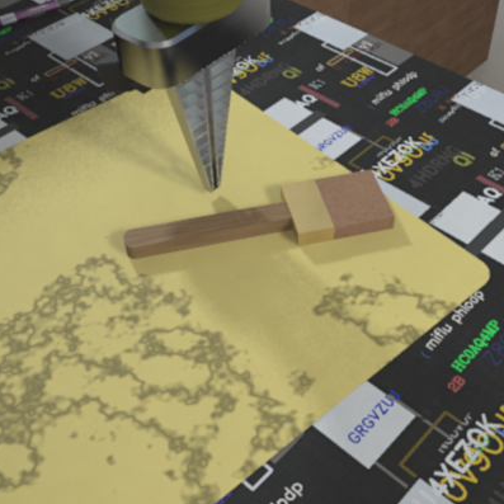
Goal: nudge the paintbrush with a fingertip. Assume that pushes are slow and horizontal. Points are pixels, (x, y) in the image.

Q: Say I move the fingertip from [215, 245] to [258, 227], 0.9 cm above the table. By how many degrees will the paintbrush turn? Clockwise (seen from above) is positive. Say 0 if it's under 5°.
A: 0
